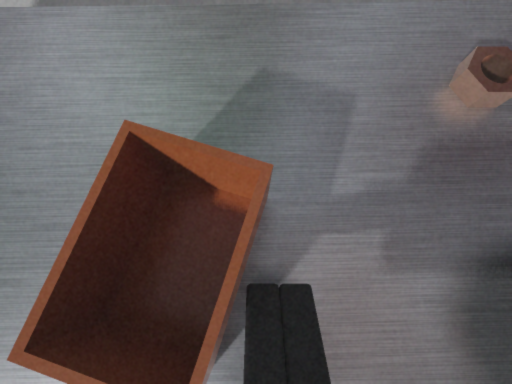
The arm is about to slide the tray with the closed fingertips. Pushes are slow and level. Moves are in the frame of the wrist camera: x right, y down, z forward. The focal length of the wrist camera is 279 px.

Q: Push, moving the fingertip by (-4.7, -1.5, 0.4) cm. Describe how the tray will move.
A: It slides along with almost no turn.

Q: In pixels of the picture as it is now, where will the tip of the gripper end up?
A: (172, 254)

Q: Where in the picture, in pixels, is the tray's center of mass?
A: (176, 256)

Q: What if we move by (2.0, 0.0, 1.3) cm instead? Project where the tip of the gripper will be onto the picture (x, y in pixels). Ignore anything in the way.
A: (318, 281)

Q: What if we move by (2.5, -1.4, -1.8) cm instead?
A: (351, 272)
